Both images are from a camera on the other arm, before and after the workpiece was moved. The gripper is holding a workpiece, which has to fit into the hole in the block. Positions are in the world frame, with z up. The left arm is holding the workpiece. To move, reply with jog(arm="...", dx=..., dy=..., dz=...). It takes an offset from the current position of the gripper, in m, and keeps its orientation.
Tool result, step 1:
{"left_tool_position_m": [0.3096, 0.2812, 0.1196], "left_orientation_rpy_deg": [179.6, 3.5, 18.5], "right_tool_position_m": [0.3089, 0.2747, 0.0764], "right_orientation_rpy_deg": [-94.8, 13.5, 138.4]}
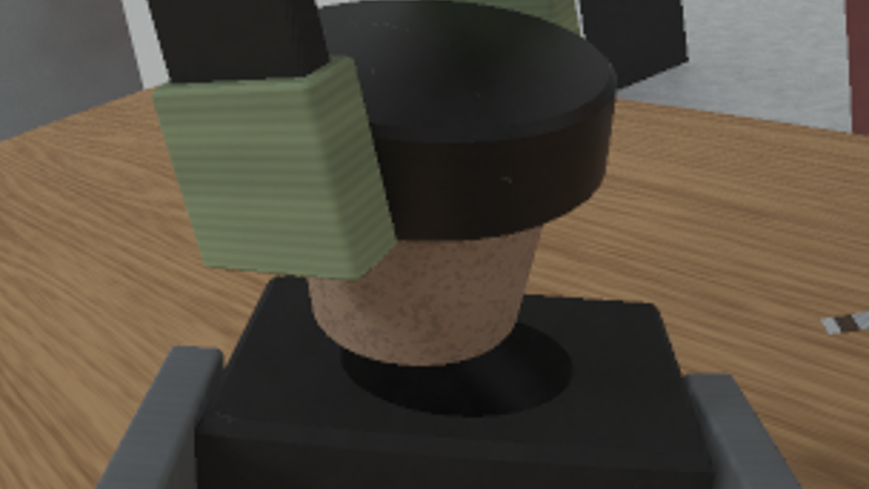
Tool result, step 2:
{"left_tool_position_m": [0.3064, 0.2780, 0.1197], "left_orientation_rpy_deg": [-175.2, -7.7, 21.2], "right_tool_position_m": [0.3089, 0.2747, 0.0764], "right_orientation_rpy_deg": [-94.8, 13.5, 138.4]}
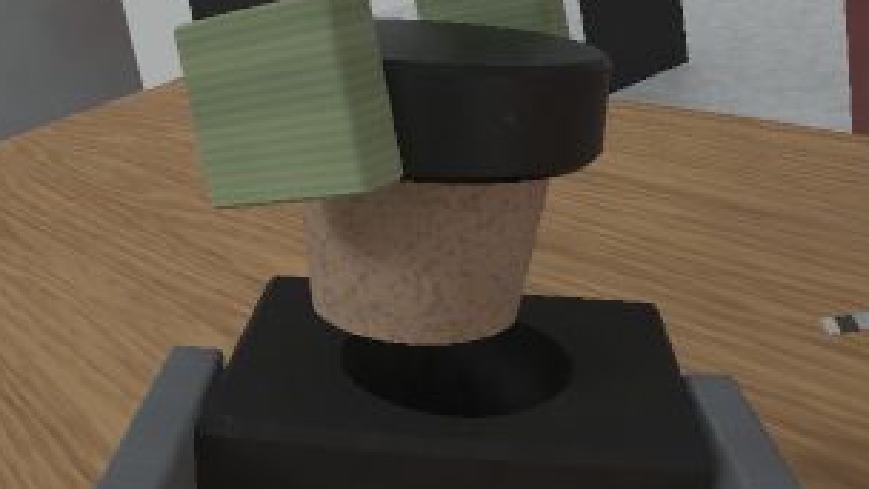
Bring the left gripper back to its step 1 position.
jog(arm="left", dx=0.0032, dy=0.0032, dz=-0.0001)
